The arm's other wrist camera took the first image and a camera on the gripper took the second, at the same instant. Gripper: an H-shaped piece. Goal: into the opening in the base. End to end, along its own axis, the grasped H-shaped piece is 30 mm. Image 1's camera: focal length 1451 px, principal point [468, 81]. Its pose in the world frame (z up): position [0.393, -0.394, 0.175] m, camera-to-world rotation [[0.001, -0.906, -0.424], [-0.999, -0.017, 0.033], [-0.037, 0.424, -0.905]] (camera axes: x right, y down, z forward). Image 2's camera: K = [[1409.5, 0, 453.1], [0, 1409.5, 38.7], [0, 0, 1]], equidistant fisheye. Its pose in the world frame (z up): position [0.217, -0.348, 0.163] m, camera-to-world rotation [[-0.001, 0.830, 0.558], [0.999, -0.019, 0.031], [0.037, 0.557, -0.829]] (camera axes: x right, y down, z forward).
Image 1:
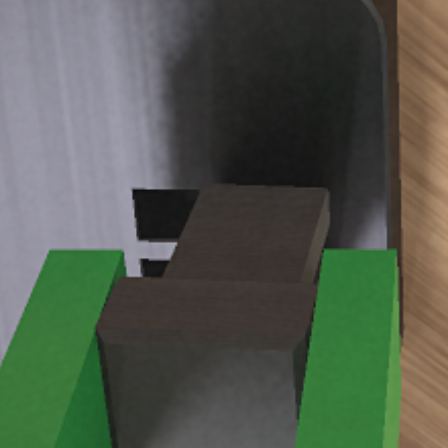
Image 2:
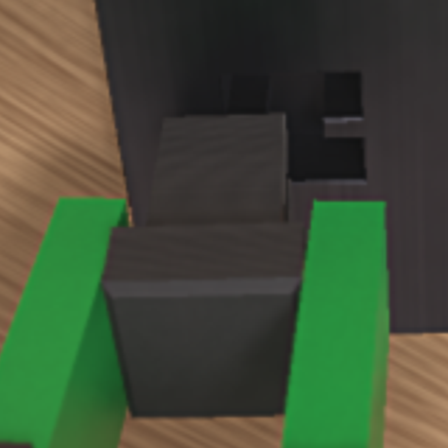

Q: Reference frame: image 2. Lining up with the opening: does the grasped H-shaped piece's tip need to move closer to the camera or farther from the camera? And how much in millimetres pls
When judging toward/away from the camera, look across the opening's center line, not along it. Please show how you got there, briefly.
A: Image 2: tip at [229, 164], opening at [294, 130]
Image 1: tip at [269, 238], opening at [208, 251]
Let g be the gap along the axis, d the offset away from image 2's camera, and s the offset to the right in image 2
s ≈ -6.5 mm
In image 2 it looks 4.3 mm out along the axis: 0.61 g + 0.79 d + 0.03 s = 4.3
In image 1 it looks -3.4 mm out along the axis: 0.56 g - 0.81 d + 0.17 s = -3.4
Solving: g = 2.0 mm, d = 4.2 mm
=> Closer, 4.2 mm
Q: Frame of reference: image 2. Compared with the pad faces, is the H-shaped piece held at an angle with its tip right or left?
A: Left
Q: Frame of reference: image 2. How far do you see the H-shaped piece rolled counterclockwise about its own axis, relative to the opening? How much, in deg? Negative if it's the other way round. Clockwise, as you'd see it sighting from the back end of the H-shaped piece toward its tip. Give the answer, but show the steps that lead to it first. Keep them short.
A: Across its tip, its midline runs from [170, 165] to [289, 162]
Matched to the opening, that would run from [170, 165] to [289, 162]
So it's rolled about 0°
=> 0
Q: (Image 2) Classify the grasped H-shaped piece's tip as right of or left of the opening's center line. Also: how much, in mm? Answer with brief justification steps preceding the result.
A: Tip at [229, 164], opening at [294, 130]
Gap along the axis ≈ 2.0 mm
Pushed straight in, it lands at [231, 152]
Its miss has a component of 59.7 px left
Scale that way ≈ 9.12 px/mm
Offset = 59.7 / 9.12 = 6.5 mm
=> Left, 6.5 mm
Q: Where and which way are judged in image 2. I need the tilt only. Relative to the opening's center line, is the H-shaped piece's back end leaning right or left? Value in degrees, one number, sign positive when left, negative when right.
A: -1
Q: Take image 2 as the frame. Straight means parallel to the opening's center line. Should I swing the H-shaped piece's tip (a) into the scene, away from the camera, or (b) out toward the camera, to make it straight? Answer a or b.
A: b
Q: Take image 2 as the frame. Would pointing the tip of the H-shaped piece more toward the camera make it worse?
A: No
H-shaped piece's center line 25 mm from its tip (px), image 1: [217, 388]
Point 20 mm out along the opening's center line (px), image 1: [167, 362]
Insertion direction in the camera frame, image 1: [0.04, -0.42, 0.90]
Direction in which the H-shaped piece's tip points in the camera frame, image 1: [0.07, -0.44, 0.89]
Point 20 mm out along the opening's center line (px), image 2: [283, 254]
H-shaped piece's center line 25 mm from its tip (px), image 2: [214, 323]
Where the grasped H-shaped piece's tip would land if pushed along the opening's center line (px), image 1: [272, 229]
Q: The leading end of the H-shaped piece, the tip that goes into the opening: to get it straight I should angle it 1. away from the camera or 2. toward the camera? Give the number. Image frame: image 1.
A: 1
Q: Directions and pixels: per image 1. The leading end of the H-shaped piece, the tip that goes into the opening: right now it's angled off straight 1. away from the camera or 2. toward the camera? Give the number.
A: 2
